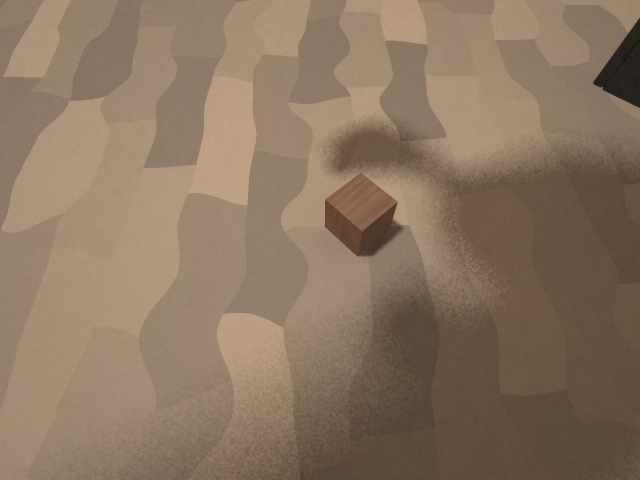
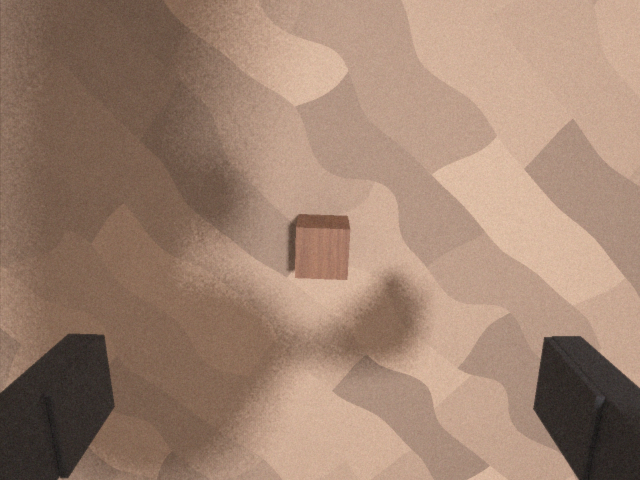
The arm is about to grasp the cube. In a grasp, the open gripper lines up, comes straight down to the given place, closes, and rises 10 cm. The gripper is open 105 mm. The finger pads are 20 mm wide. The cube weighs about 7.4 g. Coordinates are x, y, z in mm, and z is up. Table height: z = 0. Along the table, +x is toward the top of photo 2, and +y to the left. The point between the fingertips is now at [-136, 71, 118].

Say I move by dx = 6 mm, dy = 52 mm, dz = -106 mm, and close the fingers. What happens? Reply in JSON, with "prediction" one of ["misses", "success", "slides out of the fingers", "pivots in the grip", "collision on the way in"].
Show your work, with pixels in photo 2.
Open fingertips: [90, 227] and [324, 228]
Their height above the table: 12 mm
Way in: a finger hits the cube at [325, 256].
Answer: {"prediction": "collision on the way in"}
